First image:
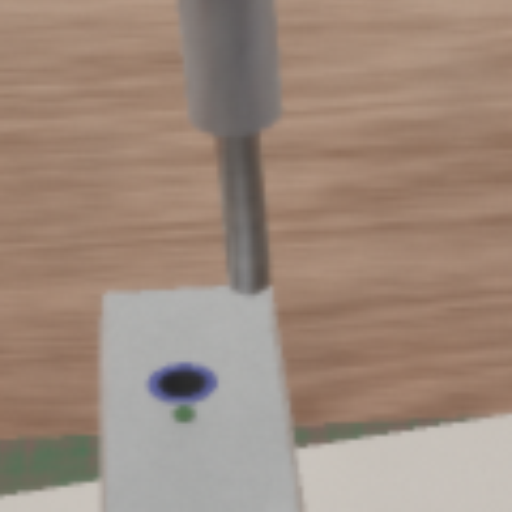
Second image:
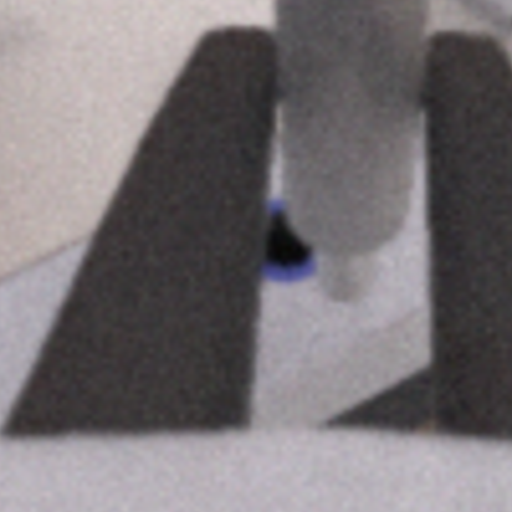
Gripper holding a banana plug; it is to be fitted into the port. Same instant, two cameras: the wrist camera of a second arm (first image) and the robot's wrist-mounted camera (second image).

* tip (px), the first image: (250, 287)
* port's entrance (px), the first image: (182, 383)
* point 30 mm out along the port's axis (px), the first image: (166, 89)
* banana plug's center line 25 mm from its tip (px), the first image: (229, 39)
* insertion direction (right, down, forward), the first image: [0.04, 0.88, 0.47]
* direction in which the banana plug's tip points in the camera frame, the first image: [0.09, 0.85, 0.51]
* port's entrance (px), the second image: (285, 240)
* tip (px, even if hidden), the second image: (345, 277)
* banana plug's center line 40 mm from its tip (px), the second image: (350, 68)
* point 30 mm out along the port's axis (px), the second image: (312, 101)
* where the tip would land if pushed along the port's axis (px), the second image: (335, 314)
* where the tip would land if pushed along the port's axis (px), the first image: (253, 377)
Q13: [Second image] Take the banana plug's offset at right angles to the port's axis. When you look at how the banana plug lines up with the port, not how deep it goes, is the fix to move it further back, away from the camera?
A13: Yes
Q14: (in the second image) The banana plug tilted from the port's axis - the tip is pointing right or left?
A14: right
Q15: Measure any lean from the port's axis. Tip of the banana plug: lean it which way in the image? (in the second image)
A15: Left
